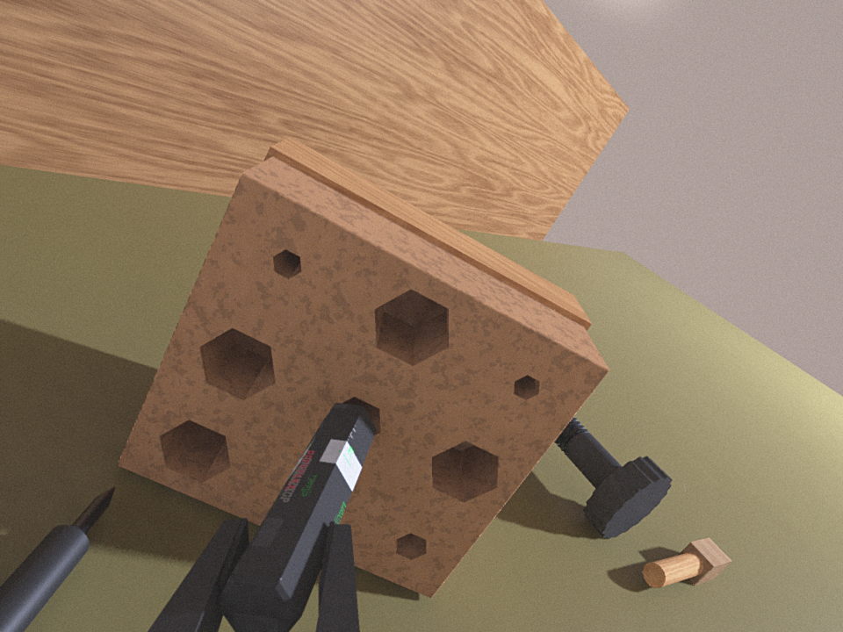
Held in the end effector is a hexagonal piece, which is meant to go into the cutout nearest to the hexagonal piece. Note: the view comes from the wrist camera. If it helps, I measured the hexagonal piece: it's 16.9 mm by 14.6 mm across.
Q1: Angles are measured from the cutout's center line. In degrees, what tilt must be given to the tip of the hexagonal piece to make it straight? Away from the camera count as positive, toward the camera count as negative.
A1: -3°

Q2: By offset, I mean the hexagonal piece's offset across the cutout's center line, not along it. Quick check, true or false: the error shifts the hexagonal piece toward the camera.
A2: True

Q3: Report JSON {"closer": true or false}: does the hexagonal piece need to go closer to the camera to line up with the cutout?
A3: {"closer": false}

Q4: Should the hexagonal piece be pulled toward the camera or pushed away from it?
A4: pushed

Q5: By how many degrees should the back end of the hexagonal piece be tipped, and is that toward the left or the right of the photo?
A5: 7°, toward the right.

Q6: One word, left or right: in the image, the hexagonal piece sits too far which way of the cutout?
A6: left

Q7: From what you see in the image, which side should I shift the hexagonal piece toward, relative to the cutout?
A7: The right

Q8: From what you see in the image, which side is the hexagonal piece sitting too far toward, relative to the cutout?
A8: The left
